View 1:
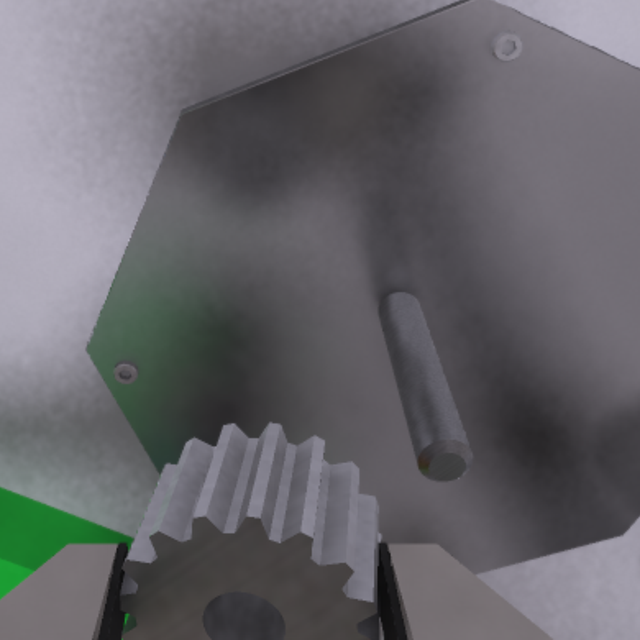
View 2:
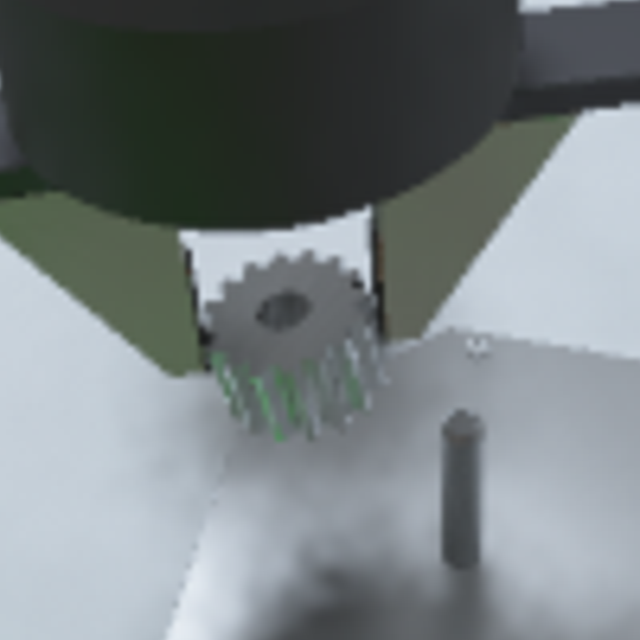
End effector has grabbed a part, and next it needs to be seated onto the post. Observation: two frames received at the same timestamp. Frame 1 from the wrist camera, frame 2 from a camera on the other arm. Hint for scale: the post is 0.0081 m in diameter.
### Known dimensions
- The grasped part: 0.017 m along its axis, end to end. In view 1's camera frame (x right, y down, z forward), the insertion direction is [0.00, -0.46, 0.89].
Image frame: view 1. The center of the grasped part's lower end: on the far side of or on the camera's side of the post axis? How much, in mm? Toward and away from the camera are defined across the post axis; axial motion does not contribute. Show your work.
View 1: leading end at (265, 519), post at (447, 467)
View 2: leading end at (306, 377), post at (462, 422)
Let g be the gap along the axis, d the offset away from view 1's camera, and s the offset to the right in view 1
s ≈ -25.3 mm
In view 1 it looks 0.7 mm out along the axis: 0.69 g + 0.71 d + 0.11 s = 0.7
In view 2 it looks 7.7 mm out along the axis: 0.59 g - 0.74 d + 0.31 s = 7.7
Solving: g = 14.6 mm, d = -9.3 mm
=> Camera's side, 9.3 mm

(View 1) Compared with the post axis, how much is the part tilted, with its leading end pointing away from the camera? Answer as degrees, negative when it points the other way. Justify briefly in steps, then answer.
Leading end at (265, 519)
10 mm back along its center line: (253, 578)
If it were straight, that would be at (266, 585)
The difference has a component of 7.7 px towards the camera
At about 6.18 px/mm, that's 7.7 / 6.18 = 1.2 mm
Its tail end leans asin(1.2 / 10) = 7° that way, so its leading end points away from the camera
=> 7

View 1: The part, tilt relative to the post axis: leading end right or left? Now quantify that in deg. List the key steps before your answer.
Leading end at (265, 519)
10 mm back along its center line: (253, 578)
If it were straight, that would be at (266, 585)
The difference has a component of 11.5 px left
At about 8.61 px/mm, that's 11.5 / 8.61 = 1.3 mm
Its tail end leans asin(1.3 / 10) = 7° that way, so its leading end points right
=> Right, 7°

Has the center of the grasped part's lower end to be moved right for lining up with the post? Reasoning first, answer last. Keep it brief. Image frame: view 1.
Leading end at (265, 519), post at (447, 467)
Gap along the axis ≈ 14.3 mm
Pushed straight on, it lands at (264, 443)
Its miss has a component of 176.6 px left
Scale that way ≈ 6.99 px/mm
Offset = 176.6 / 6.99 = 25.3 mm
=> Yes
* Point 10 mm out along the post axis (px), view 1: (463, 519)
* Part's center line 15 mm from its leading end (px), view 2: (286, 318)
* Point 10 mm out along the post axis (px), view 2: (462, 388)
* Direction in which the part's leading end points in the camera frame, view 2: [0.17, 0.60, 0.78]
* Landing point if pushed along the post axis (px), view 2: (312, 426)

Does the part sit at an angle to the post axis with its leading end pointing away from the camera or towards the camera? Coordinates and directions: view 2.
Towards

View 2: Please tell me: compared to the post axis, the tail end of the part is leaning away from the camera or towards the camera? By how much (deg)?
Away, 4°
